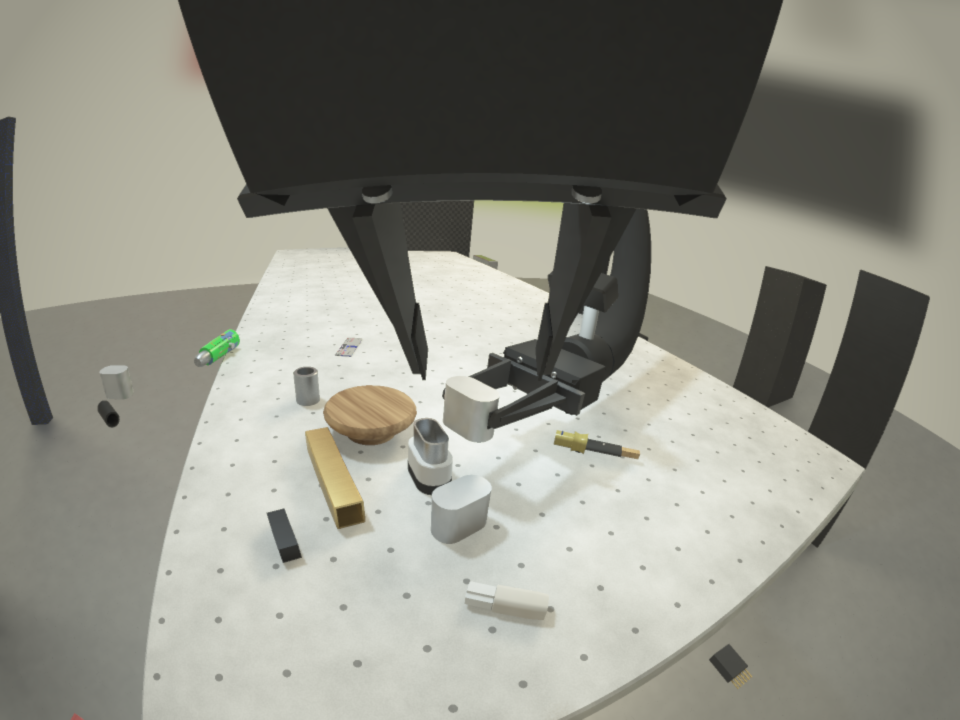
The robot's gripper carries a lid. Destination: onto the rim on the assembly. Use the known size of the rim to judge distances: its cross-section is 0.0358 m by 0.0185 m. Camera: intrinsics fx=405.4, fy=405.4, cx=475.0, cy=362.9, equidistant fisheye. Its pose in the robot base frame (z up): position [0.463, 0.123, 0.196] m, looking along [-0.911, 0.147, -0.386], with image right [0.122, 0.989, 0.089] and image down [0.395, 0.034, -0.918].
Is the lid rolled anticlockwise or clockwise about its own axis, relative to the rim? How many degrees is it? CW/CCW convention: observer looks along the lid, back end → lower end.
20 degrees anticlockwise
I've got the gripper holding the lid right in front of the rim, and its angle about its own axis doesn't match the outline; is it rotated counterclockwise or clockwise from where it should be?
It's rotated 20° counterclockwise from where it should be.
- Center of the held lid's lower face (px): [467, 428]
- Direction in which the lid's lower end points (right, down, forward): [-0.11, 0.92, 0.38]
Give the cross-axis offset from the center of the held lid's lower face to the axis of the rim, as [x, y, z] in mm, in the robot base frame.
[-5.0, -24.9, 0.0]
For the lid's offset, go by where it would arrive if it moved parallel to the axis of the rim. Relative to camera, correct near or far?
Far
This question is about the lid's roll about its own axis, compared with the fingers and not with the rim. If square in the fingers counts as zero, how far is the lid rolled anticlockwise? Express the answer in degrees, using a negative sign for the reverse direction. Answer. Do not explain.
0
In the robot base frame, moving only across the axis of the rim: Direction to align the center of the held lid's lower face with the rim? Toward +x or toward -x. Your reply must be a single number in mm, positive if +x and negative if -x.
-5.0
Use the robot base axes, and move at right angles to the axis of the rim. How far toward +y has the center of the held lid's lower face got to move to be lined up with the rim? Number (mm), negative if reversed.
-24.9
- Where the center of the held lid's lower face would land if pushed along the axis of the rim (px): [466, 435]
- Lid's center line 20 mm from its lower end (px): [470, 402]
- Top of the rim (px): [430, 430]
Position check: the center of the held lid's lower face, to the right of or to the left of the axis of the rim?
Right
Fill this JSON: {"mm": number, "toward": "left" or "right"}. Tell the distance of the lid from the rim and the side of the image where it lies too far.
{"mm": 25.3, "toward": "right"}
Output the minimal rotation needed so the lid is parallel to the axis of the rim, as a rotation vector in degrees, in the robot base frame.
[1, 0, 0]
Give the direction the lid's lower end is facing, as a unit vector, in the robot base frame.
[0.00, -0.02, -1.00]
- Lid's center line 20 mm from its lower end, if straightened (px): [470, 402]
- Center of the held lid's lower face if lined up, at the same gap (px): [431, 423]
